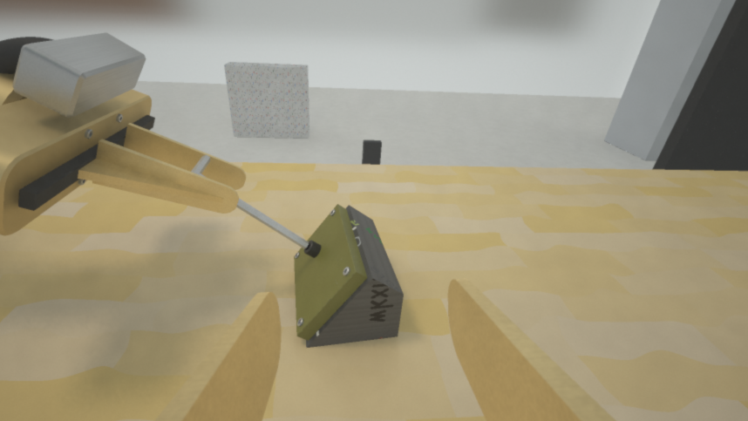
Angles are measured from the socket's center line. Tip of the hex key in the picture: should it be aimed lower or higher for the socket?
higher
